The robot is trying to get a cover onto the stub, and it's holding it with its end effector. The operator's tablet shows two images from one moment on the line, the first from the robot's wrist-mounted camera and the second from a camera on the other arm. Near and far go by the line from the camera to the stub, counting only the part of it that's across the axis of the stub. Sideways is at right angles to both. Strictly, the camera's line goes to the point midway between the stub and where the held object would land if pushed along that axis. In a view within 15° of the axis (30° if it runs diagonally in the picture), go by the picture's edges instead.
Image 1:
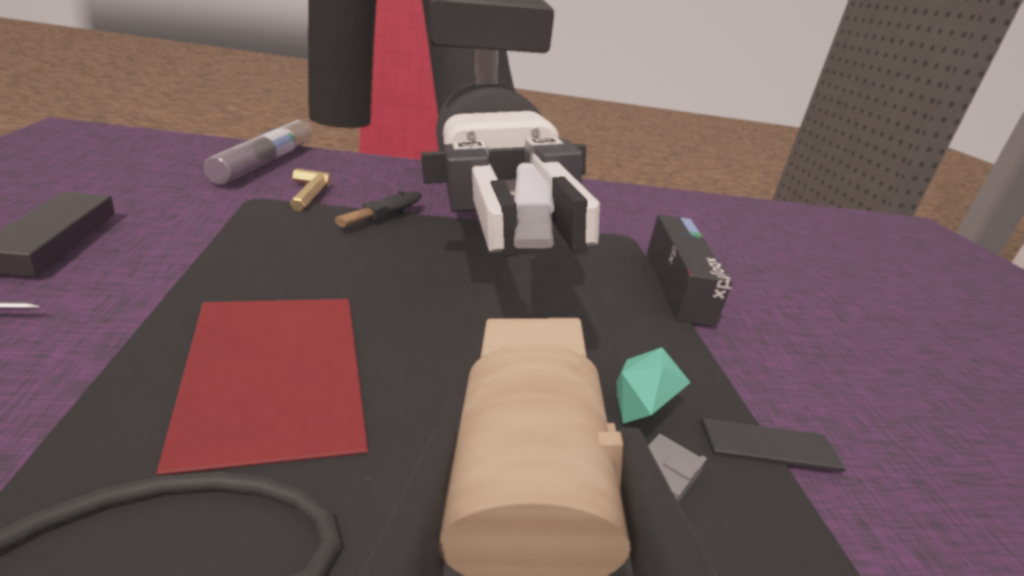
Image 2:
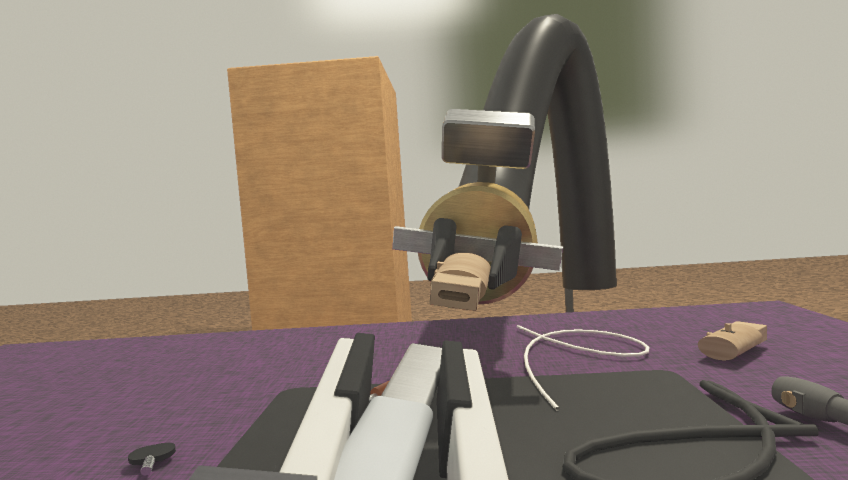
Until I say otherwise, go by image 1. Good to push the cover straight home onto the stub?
Yes. It's lined up and straight, so guide it straight on.
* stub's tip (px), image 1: [533, 243]
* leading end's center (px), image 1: [533, 340]
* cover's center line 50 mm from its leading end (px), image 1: [533, 499]
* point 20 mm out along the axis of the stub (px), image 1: [533, 265]
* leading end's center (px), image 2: [453, 296]
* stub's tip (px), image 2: [428, 350]
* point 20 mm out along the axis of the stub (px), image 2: [438, 330]
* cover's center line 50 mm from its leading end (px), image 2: [465, 271]
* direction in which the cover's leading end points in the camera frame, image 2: [-0.18, 0.16, -0.97]
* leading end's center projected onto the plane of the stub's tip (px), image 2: [428, 350]
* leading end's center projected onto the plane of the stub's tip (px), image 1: [533, 243]
